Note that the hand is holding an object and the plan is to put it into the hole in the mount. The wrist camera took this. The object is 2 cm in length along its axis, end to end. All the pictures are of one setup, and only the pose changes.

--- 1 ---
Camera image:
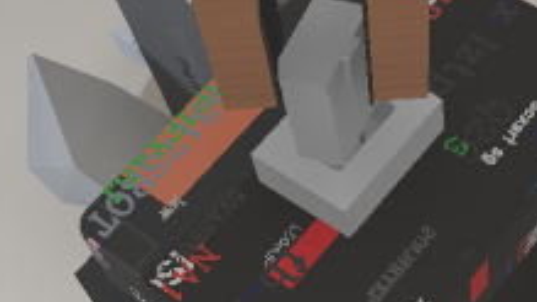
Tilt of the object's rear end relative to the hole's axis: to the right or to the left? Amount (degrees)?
left, 1 degree

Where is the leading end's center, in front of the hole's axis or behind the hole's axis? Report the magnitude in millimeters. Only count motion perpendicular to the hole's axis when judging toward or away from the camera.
in front, 1.3 mm

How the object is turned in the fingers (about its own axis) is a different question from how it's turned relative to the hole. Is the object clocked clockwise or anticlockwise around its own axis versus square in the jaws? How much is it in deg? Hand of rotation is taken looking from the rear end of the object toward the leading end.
clockwise, 24 degrees

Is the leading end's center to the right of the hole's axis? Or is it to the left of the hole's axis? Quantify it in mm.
left, 1.4 mm

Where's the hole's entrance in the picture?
x=346, y=126

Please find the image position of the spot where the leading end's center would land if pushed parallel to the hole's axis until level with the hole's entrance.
x=339, y=134

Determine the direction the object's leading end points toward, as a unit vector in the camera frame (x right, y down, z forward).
[0.15, 0.52, 0.84]

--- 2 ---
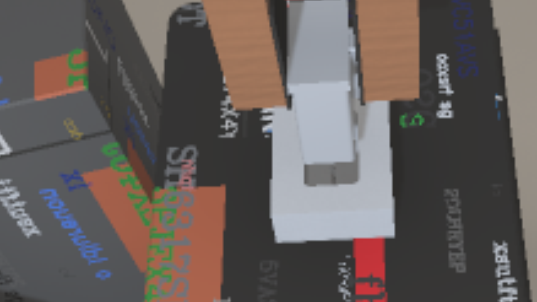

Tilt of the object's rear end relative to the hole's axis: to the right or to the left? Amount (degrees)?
0 degrees

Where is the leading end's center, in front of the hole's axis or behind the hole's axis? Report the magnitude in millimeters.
0.0 mm

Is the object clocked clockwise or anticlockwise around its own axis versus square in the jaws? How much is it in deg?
0 degrees

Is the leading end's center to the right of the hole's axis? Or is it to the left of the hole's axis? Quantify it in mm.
0.0 mm

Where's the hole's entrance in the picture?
x=330, y=146

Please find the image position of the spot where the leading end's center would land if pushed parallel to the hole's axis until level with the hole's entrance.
x=330, y=146

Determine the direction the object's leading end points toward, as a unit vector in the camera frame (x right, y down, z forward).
[0.09, 0.52, 0.85]

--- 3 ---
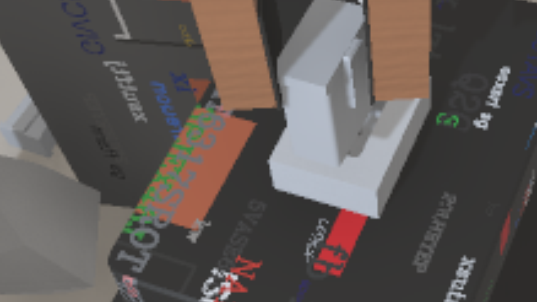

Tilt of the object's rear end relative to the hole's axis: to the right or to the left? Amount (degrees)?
left, 1 degree

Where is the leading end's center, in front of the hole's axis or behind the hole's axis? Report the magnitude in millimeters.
in front, 9.1 mm

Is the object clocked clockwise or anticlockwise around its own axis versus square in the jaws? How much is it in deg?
clockwise, 25 degrees

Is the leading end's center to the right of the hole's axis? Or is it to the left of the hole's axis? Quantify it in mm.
left, 2.9 mm

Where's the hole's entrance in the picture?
x=350, y=117

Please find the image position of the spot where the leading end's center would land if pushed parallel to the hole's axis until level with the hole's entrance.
x=338, y=161

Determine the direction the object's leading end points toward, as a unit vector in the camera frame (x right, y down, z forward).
[0.11, 0.53, 0.84]
